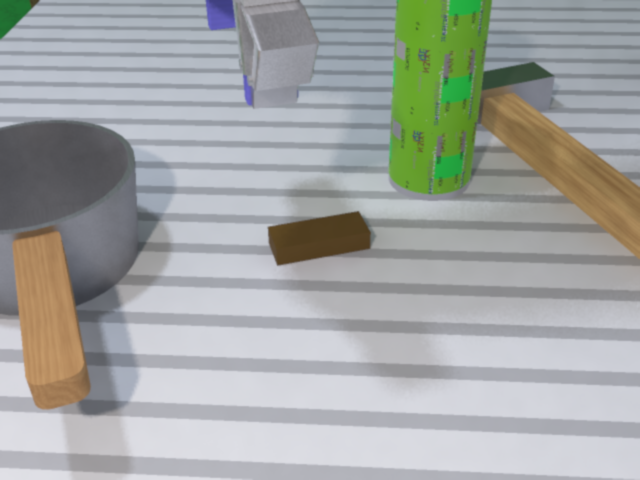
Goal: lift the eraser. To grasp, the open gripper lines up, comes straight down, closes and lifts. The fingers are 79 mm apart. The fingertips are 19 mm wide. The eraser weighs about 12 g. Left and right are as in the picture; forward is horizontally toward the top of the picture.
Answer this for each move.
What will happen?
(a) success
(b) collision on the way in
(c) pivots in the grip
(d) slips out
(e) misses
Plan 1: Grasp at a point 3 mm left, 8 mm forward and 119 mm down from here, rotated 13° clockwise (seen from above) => d
